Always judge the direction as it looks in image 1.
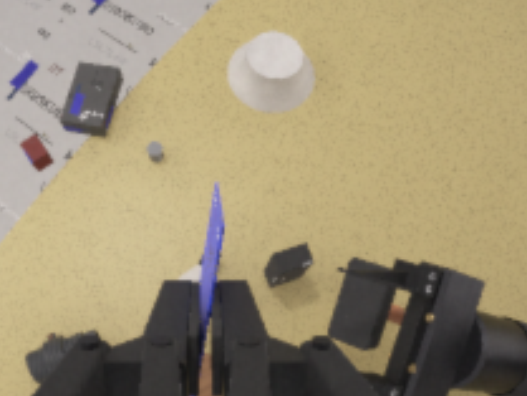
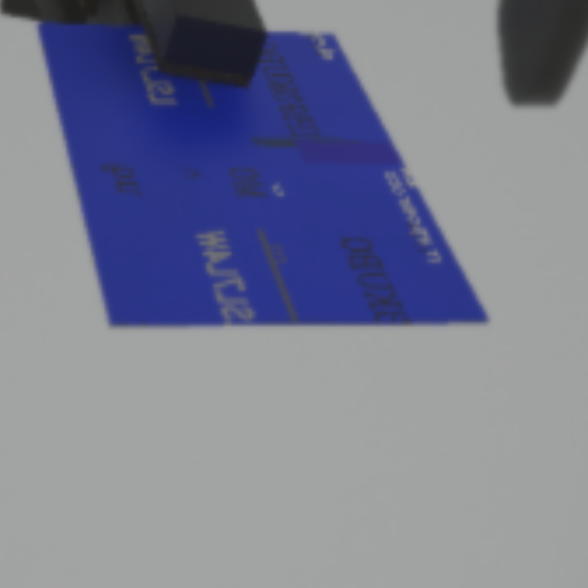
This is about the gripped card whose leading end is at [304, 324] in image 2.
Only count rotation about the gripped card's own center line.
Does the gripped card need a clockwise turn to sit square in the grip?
No
